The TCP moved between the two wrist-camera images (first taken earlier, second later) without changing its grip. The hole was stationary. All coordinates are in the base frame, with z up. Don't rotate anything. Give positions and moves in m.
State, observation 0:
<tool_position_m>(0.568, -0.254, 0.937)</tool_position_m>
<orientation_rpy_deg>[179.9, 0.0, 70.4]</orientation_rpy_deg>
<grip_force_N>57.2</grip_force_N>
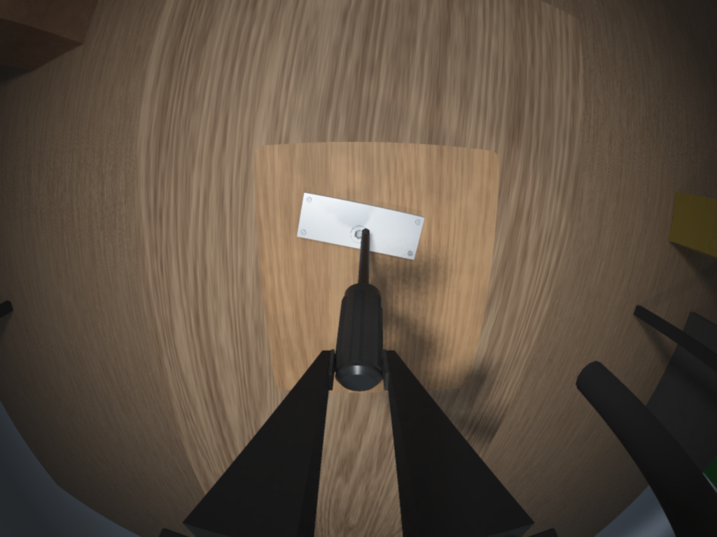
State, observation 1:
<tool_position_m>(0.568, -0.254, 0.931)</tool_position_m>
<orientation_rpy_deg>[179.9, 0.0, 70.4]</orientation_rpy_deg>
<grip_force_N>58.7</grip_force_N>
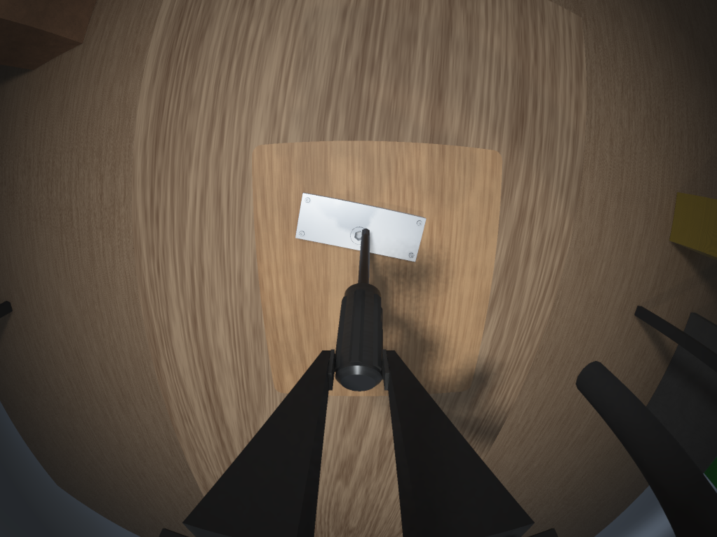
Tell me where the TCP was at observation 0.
(0.568, -0.254, 0.937)
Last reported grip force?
58.7 N
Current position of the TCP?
(0.568, -0.254, 0.931)
